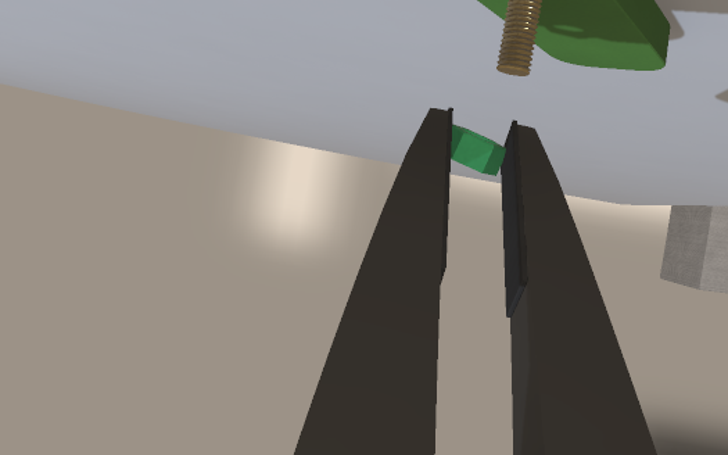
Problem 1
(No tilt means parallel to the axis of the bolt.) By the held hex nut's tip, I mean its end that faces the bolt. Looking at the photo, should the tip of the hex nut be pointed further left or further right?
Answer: It should be pointed further left.
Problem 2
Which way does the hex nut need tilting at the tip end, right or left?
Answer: Left
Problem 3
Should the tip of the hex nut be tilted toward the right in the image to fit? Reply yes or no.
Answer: no
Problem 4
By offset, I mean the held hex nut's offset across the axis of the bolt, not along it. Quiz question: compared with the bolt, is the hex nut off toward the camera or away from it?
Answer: Away from it
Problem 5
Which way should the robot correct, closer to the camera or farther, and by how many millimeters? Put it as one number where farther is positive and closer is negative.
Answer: -4.0 mm
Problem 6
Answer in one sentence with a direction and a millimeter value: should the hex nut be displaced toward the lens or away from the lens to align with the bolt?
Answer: It should be displaced 4.0 mm toward the lens.
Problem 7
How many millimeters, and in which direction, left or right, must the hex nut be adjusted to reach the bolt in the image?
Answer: 3.8 mm, right
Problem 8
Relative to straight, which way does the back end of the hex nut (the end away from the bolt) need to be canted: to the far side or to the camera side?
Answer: Camera side
